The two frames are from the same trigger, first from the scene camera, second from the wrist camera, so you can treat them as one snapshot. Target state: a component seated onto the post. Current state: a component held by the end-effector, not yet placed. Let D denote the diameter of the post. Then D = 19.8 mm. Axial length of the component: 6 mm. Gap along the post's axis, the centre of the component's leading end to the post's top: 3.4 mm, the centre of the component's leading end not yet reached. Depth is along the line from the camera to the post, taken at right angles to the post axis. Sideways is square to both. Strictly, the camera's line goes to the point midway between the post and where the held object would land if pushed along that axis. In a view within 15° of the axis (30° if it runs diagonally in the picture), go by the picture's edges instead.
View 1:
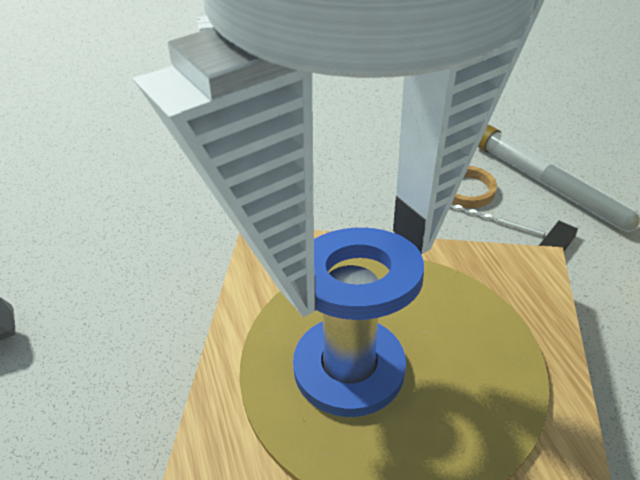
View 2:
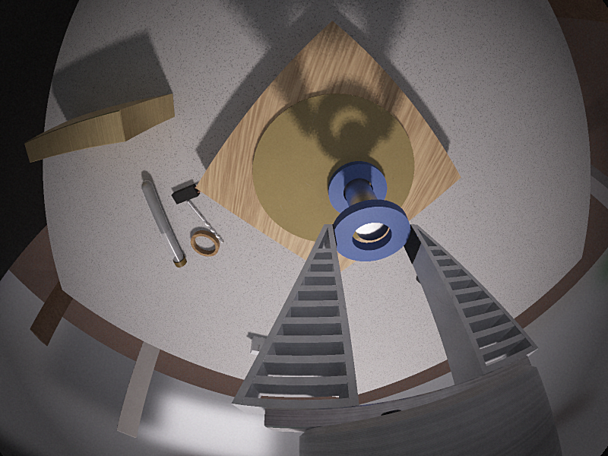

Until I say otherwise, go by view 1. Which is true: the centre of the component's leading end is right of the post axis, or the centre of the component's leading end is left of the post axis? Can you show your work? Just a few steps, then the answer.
Leading end at [358, 277], post at [351, 285]
Gap along the axis ≈ 3.4 mm
Pushed straight on, it lands at [358, 284]
Its miss has a component of 7.2 px right
Scale that way ≈ 2.92 px/mm
Offset = 7.2 / 2.92 = 2.5 mm
Answer: right
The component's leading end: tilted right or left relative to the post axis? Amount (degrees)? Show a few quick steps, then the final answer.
Leading end at [358, 277]
10 mm back along its center line: [358, 253]
If it were straight, that would be at [359, 256]
The difference has a component of 1.6 px left
At about 3.03 px/mm, that's 1.6 / 3.03 = 0.5 mm
Its tail end leans asin(0.5 / 10) = 3° that way, so its leading end points right
Answer: right, 3°
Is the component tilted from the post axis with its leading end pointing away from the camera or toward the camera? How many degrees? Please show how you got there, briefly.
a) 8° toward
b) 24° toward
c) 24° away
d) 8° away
If it were straight, the component would be seen about 44° from end-on
It's seen about 52° from end-on
Its tail end leans 52 - 44 = 8° away from the camera, so its leading end points toward the camera
Answer: a
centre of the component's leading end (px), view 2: [370, 229]
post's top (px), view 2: [372, 227]
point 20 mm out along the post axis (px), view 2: [381, 251]
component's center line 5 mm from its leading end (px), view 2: [371, 236]
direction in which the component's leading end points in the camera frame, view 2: [0.05, -0.71, 0.70]
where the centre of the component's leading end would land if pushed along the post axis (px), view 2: [369, 225]
